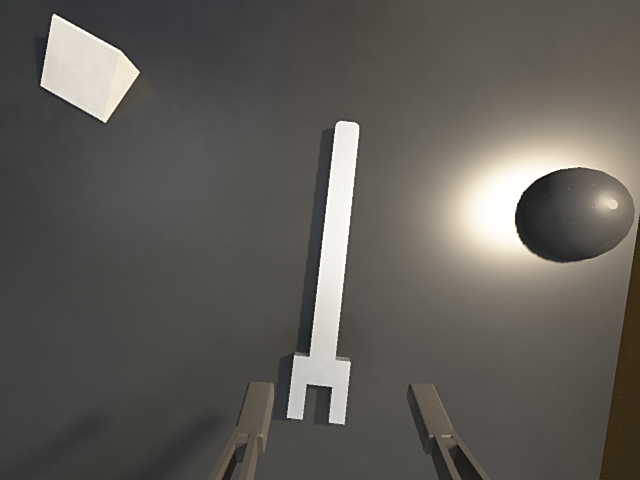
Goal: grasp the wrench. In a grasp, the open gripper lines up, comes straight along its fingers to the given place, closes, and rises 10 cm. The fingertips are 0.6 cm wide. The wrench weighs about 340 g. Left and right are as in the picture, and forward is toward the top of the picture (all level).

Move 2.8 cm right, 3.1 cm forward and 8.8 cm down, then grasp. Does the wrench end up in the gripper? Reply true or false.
false

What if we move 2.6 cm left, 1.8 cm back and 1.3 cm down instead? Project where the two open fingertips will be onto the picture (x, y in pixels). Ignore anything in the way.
(217, 421) and (340, 422)

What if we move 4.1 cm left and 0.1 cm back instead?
(173, 393) and (307, 395)

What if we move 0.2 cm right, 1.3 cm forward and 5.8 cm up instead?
(247, 426) and (489, 428)

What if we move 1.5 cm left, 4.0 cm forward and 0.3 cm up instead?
(238, 291) and (370, 293)

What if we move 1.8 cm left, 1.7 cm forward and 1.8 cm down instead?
(241, 337) and (356, 338)

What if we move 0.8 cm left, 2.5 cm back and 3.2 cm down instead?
(266, 419) and (374, 420)

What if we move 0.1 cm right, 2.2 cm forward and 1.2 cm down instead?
(280, 329) and (400, 330)
